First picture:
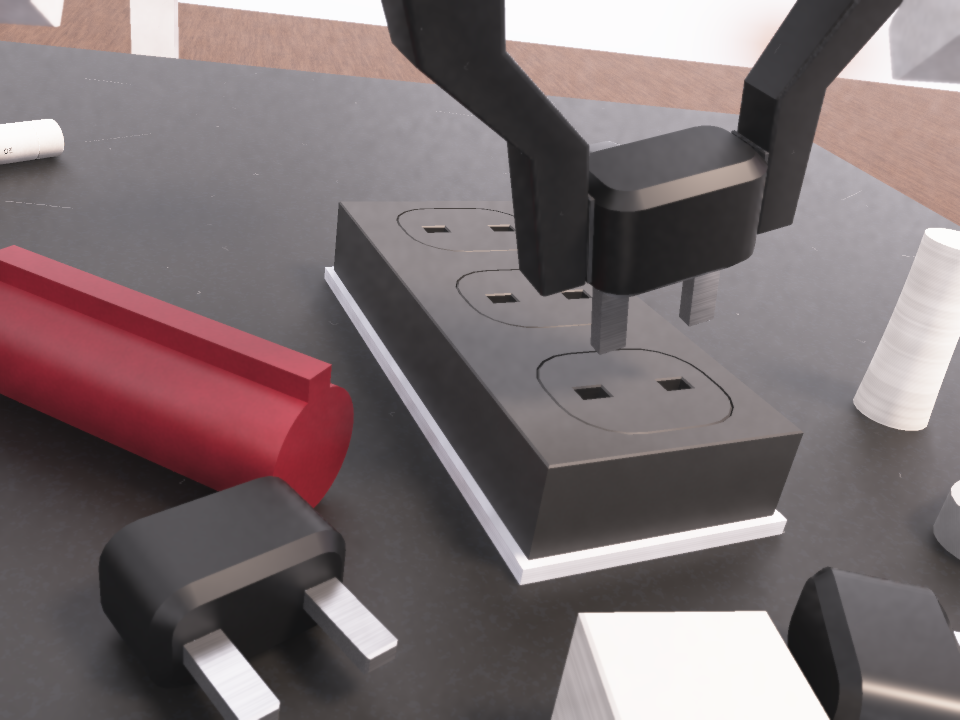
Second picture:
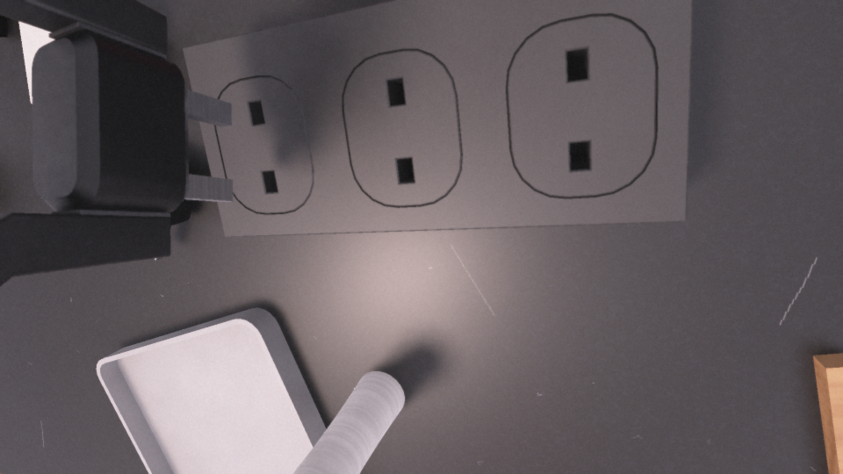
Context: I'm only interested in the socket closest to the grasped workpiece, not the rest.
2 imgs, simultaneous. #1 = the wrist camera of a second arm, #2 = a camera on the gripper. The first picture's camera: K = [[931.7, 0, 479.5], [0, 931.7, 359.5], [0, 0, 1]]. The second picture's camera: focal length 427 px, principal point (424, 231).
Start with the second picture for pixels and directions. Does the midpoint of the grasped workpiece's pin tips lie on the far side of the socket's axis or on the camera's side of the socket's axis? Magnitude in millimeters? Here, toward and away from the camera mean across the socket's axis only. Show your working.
The second picture: leading end at (228, 153), socket at (262, 148)
The first picture: leading end at (652, 333), socket at (634, 387)
Let g be the gap along the axis, d the offset away from the second picture's camera, and s the offset downward in the second picture
s ≈ 0.4 mm
In the second picture it looks 9.6 mm out along the axis: 0.62 g + 0.78 d = 9.6
In the first picture it looks 12.4 mm out along the axis: 0.89 g - 0.36 d + 0.29 s = 12.4
Solving: g = 14.2 mm, d = 1.0 mm
=> far side, 1.0 mm
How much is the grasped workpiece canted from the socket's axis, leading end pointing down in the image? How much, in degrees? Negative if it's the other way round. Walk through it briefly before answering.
Leading end at (228, 153)
30 mm back along its center line: (118, 132)
If it were straight, that would be at (132, 164)
The difference has a component of 34.1 px up in the image
At about 4.59 px/mm, that's 34.1 / 4.59 = 7.4 mm
Its tail end leans asin(7.4 / 30) = 14° that way, so its leading end points down in the image
=> 14
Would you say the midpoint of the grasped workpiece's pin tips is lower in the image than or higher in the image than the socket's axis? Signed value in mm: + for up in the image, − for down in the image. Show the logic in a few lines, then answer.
Leading end at (228, 153), socket at (262, 148)
Gap along the axis ≈ 14.2 mm
Pushed straight in, it lands at (260, 149)
Its miss has a component of 1.2 px down in the image
Scale that way ≈ 3.2 px/mm
Offset = 1.2 / 3.2 = 0.4 mm
=> -0.4
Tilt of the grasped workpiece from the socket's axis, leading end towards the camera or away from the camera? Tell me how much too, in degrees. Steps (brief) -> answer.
If it were straight, the grasped workpiece would be seen about 43° from end-on
It's seen about 50° from end-on
Its tail end leans 50 - 43 = 7° away from the camera, so its leading end points towards the camera
=> towards, 7 degrees
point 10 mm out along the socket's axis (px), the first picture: (644, 348)
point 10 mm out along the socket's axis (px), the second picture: (240, 150)
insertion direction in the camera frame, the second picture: [0.31, -0.25, 0.92]
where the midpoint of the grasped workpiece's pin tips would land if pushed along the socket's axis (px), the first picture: (638, 389)
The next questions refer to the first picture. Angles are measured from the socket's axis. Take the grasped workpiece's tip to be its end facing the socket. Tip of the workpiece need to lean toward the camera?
Yes
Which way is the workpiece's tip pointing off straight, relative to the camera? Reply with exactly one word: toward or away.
away
